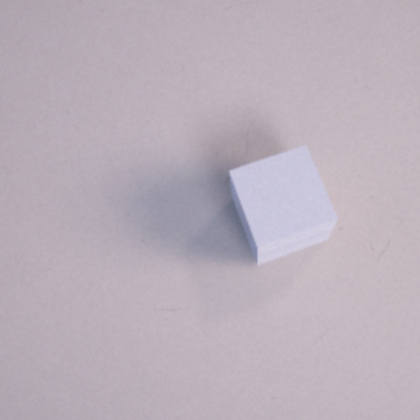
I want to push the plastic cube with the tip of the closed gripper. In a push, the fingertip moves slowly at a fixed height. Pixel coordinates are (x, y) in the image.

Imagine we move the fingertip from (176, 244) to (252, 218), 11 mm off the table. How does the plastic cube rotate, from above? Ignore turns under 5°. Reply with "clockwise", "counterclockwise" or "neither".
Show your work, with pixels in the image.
In the image, it goes mostly right.
The center of mass is at (280, 207).
The push's line passes through the center of mass.
Pushing right, through the center of mass, slides it with almost no turn.
Answer: neither
